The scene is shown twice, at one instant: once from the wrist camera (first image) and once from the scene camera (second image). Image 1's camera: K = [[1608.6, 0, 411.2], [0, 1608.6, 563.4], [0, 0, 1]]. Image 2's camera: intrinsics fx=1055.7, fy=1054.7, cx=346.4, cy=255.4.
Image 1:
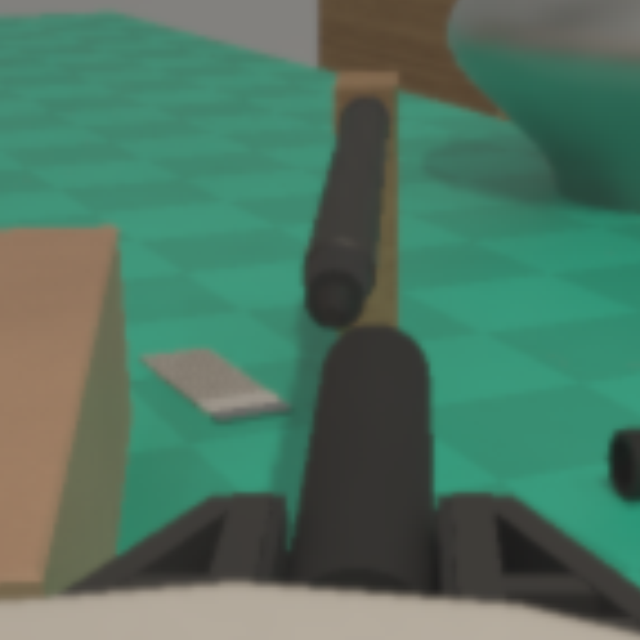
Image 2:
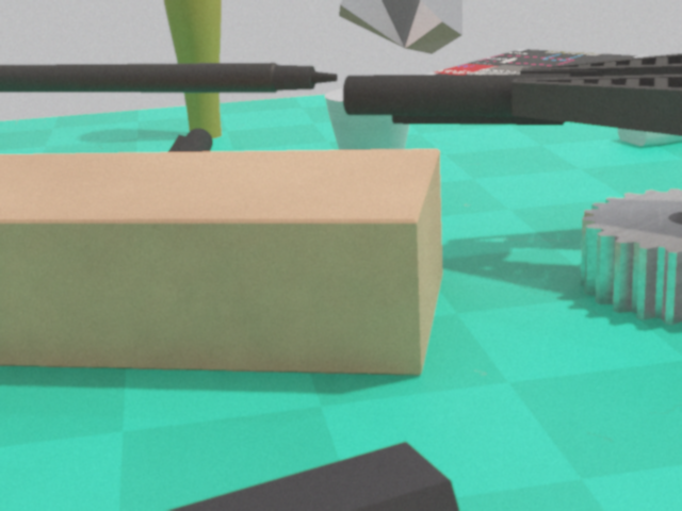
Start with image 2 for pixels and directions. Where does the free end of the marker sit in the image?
(336, 77)

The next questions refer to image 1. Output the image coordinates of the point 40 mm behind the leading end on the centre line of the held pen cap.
(364, 548)

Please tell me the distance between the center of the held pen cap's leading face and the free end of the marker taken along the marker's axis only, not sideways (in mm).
1.4 mm

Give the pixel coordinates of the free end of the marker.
(331, 317)

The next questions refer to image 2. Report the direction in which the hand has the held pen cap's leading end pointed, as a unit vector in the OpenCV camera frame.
[-0.96, -0.04, 0.28]

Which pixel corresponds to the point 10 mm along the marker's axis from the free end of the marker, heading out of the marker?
(376, 77)

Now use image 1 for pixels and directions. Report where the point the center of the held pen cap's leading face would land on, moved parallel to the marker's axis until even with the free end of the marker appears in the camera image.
(376, 371)

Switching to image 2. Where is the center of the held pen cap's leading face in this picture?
(347, 95)

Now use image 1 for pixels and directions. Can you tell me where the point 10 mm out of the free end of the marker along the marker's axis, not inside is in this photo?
(326, 348)

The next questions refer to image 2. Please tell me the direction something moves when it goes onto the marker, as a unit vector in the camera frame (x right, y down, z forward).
[-0.96, -0.04, 0.28]

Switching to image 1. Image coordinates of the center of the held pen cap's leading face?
(376, 376)

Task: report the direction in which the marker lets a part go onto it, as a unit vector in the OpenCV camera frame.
[0.00, -0.40, 0.91]

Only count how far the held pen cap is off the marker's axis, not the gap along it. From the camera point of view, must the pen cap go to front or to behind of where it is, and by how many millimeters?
To front, 4.6 mm

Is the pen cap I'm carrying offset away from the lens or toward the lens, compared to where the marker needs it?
It's offset away from the lens.

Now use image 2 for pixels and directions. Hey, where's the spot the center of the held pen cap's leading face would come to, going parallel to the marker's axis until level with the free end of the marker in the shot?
(342, 95)
